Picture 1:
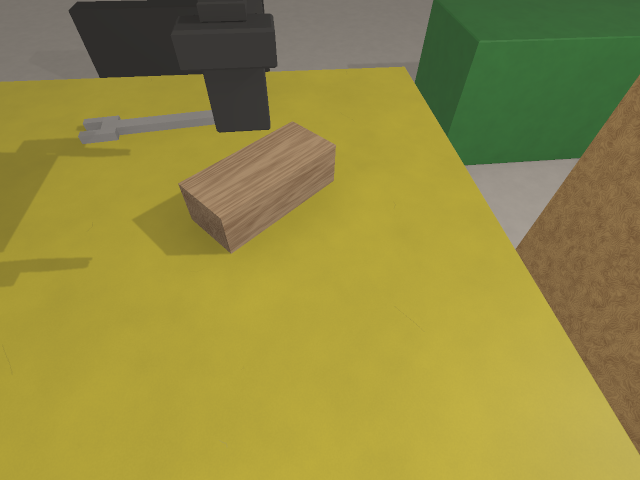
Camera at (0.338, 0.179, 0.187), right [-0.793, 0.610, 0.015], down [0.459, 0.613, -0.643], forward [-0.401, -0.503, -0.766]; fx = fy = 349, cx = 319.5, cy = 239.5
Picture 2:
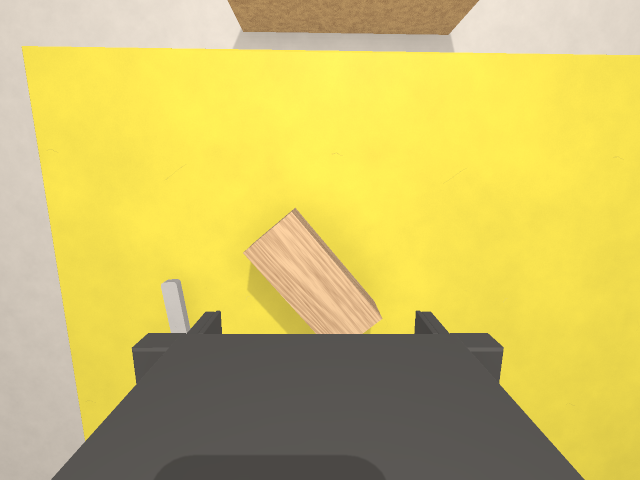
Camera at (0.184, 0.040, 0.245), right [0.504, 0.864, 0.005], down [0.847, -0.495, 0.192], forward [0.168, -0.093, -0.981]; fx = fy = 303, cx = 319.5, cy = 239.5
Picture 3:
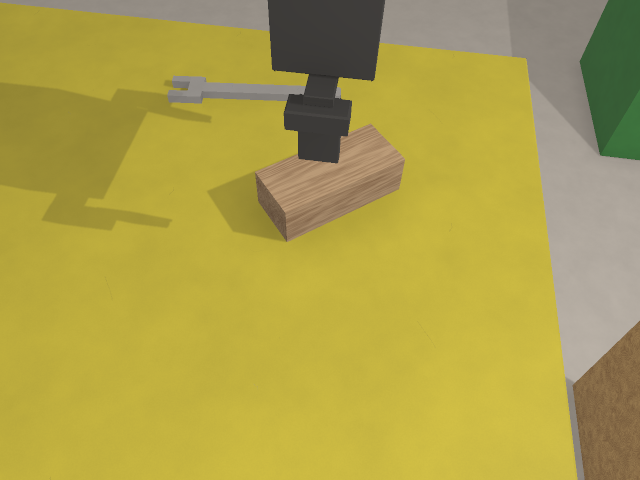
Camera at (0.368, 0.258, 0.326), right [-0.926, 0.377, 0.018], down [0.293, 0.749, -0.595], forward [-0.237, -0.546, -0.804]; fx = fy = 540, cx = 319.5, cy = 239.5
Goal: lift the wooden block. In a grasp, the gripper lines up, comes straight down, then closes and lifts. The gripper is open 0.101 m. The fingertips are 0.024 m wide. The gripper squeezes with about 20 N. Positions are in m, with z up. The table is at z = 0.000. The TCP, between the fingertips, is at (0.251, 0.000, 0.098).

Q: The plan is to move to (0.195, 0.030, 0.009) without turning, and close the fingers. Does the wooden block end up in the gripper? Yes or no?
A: No
